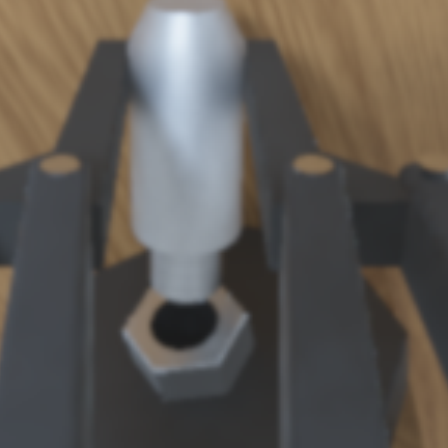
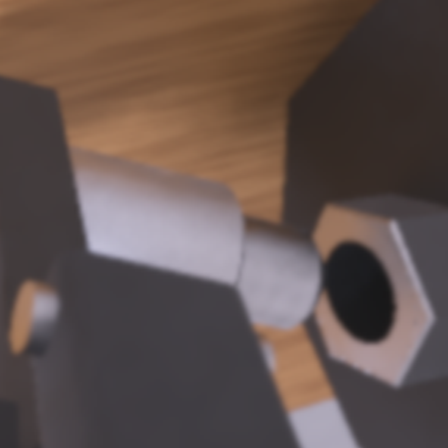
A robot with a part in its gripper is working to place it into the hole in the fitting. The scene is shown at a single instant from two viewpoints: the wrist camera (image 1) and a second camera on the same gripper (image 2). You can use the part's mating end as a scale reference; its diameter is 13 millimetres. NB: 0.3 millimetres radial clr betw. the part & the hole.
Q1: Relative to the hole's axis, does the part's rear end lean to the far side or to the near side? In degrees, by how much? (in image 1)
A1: 16.0° to the far side
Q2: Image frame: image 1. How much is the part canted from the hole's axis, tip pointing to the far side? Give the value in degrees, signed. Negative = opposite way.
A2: -16.0
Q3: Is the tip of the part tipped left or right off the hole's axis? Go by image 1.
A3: left
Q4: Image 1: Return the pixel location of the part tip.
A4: [186, 289]
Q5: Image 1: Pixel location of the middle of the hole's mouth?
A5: [184, 321]
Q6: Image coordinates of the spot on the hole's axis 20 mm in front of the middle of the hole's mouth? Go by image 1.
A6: [164, 258]
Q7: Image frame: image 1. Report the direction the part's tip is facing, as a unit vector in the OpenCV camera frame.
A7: [0.00, 0.95, 0.33]
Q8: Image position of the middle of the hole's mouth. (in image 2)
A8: [358, 291]
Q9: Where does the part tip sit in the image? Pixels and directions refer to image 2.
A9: [305, 281]
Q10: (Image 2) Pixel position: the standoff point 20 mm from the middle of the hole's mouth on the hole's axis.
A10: [227, 315]
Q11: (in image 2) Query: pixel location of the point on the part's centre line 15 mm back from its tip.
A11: [197, 255]
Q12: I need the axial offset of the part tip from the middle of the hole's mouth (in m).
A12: 0.0080
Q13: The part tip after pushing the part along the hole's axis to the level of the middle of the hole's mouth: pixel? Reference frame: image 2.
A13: [356, 272]
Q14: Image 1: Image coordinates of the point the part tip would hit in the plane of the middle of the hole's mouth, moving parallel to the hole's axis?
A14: [193, 314]
